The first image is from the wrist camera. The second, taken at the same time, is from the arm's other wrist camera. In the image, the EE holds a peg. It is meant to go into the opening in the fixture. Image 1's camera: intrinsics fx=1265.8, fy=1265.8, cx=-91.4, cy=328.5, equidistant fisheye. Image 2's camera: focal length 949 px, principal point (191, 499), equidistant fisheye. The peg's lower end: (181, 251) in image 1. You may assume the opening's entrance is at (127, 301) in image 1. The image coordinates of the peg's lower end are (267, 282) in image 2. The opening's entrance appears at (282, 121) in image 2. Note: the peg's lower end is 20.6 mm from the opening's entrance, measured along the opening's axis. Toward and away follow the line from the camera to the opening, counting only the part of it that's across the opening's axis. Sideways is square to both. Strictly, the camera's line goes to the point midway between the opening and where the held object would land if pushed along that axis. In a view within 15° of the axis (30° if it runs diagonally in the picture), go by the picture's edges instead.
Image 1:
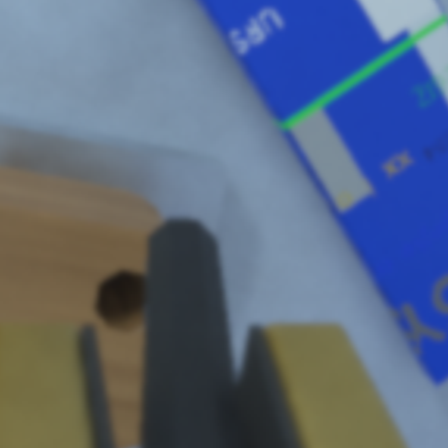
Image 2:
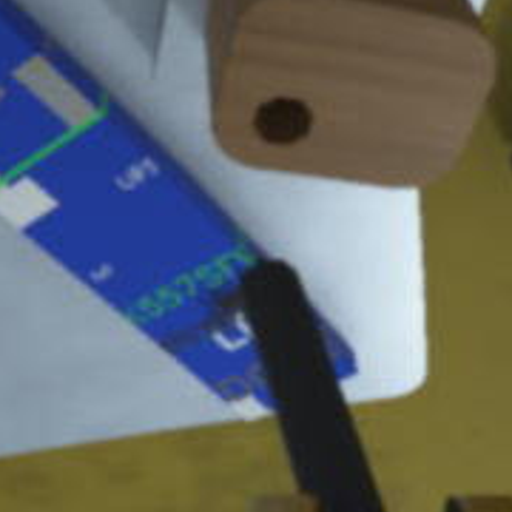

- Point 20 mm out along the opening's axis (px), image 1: (147, 350)
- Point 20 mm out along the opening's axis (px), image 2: (297, 212)
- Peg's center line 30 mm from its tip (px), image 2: (324, 451)
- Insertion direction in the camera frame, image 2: [-0.03, -0.85, 0.53]
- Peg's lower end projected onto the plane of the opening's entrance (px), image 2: (256, 186)
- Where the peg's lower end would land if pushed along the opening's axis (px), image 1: (155, 212)
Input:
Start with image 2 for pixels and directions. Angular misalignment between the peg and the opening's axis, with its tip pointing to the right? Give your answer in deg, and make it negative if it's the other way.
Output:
-9
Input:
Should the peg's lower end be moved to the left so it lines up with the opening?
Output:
No
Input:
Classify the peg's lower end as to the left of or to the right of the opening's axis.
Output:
Left
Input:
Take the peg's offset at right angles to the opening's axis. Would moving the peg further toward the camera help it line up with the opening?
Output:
Yes
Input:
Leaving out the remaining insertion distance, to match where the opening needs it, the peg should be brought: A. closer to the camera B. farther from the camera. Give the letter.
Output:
A
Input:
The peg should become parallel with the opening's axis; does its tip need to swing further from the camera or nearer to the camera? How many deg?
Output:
Nearer, 3°
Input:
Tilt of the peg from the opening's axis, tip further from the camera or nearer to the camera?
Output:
Further
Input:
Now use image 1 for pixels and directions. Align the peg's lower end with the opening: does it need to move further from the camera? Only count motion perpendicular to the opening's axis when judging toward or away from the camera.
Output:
Yes
